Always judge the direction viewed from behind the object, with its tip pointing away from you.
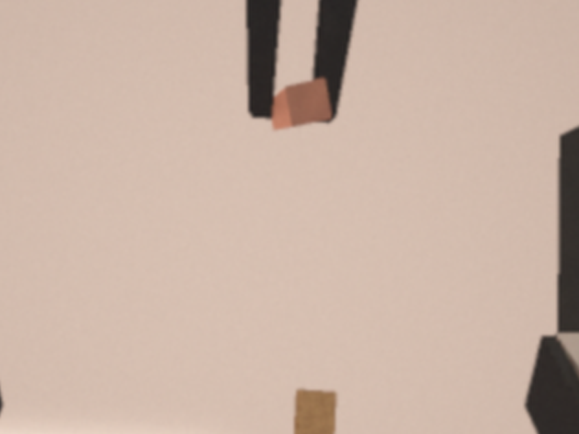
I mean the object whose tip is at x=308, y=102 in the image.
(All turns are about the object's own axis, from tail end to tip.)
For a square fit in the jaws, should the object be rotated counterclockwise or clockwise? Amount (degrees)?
16 degrees counterclockwise
